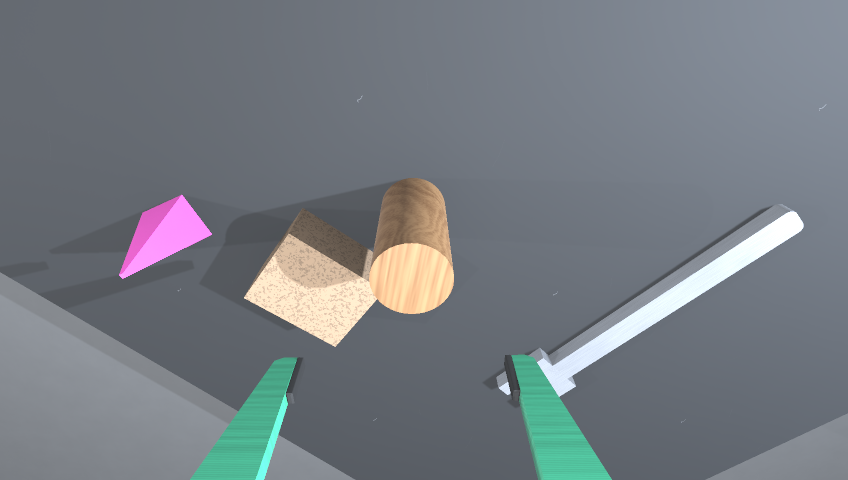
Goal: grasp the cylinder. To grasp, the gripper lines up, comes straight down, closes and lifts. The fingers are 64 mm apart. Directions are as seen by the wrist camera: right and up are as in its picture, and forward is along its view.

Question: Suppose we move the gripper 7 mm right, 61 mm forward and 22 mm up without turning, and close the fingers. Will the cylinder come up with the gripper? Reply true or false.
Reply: true
